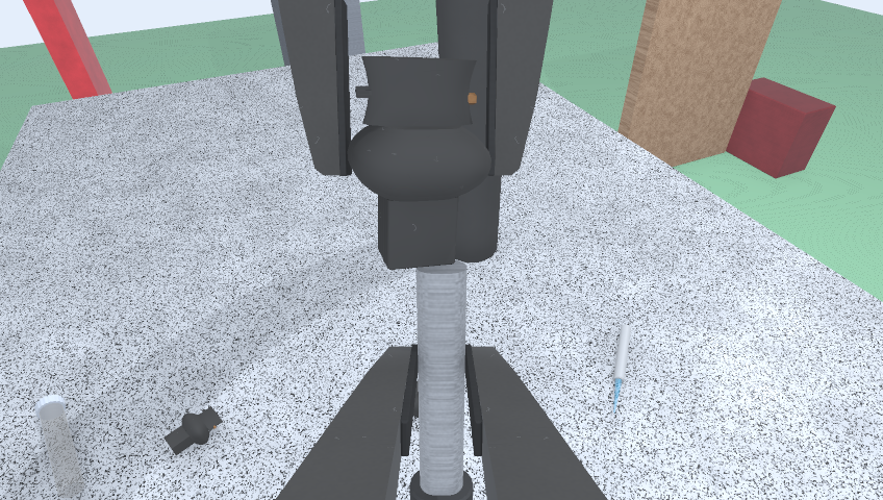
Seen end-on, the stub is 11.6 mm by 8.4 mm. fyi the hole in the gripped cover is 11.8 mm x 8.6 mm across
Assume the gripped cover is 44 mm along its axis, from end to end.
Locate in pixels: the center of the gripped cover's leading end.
[415, 256]
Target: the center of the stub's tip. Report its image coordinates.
[441, 266]
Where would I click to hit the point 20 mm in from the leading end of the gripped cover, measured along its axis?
[417, 173]
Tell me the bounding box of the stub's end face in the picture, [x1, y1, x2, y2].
[416, 260, 466, 273]
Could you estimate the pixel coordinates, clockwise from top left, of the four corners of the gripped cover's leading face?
[377, 248], [439, 243], [455, 264], [388, 270]
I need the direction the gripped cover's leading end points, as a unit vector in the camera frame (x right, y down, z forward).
[-0.04, 0.92, 0.39]
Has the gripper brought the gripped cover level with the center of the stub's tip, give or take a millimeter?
Yes
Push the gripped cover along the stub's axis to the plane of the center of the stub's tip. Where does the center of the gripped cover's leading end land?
[415, 259]
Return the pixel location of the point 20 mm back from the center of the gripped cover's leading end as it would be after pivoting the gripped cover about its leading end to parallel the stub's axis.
[413, 172]
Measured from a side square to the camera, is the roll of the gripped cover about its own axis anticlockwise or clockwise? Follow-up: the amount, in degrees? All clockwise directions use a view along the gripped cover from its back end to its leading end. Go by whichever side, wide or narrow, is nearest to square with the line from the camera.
15° anticlockwise
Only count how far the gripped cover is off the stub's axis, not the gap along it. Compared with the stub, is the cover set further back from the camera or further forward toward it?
Further back
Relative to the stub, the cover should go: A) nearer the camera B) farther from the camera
A
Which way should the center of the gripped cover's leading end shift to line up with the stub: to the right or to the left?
Right
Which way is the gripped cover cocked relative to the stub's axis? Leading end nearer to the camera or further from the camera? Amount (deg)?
3° further
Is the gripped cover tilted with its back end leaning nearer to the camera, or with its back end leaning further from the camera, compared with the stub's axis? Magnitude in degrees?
3° nearer
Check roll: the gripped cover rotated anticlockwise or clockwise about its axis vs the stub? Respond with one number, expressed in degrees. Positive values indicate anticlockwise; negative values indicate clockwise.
17
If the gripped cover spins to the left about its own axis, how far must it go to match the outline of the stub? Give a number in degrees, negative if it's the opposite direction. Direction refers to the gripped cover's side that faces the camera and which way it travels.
17
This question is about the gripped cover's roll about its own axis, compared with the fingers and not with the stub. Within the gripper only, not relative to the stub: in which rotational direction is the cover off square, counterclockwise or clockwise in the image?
Counterclockwise
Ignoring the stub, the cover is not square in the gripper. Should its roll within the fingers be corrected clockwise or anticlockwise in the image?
Clockwise
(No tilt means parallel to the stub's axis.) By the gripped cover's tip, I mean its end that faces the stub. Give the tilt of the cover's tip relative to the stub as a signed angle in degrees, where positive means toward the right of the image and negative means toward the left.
-2°
